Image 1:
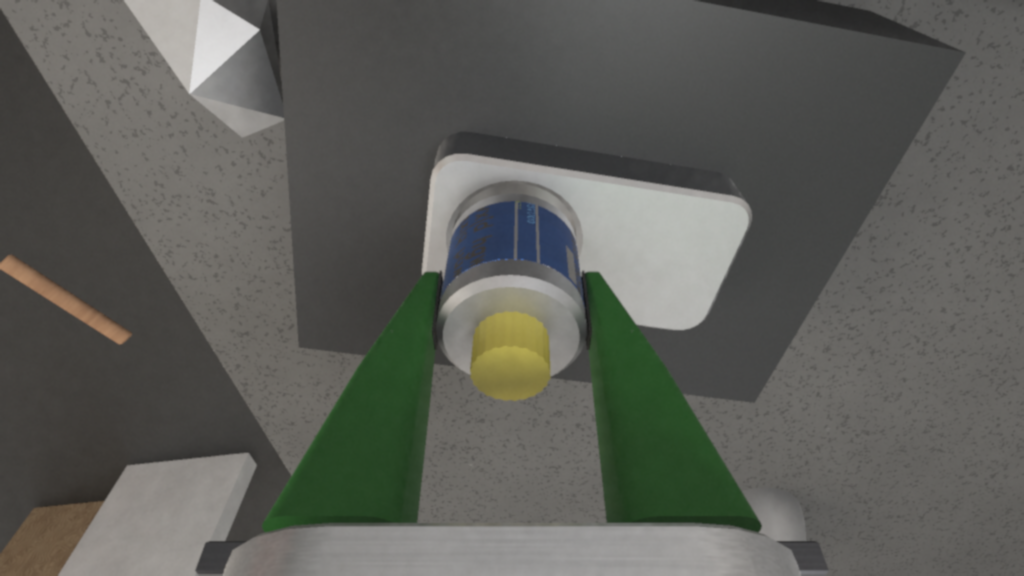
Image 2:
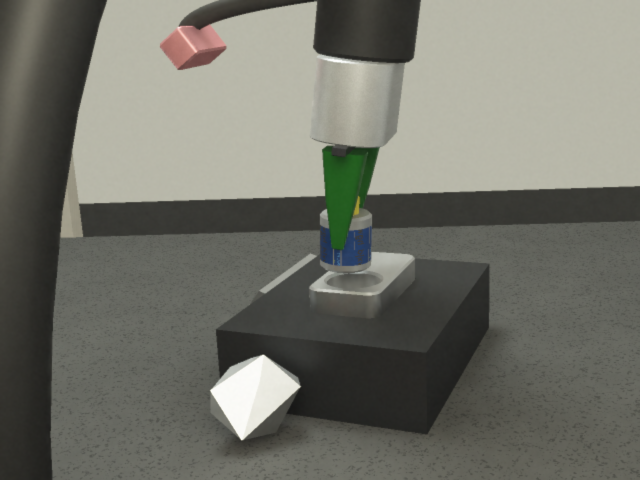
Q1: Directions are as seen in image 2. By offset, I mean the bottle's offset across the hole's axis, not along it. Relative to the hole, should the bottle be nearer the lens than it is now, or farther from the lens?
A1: Nearer

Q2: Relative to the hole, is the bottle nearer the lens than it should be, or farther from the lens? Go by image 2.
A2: Farther

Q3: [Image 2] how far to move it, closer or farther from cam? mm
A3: closer, 1 mm

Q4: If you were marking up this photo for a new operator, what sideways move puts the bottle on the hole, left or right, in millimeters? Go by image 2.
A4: Right, 6 mm

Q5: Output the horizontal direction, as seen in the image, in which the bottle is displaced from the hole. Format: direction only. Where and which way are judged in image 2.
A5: left

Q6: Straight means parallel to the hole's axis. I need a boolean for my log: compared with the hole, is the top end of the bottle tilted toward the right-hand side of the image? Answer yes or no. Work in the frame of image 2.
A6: yes
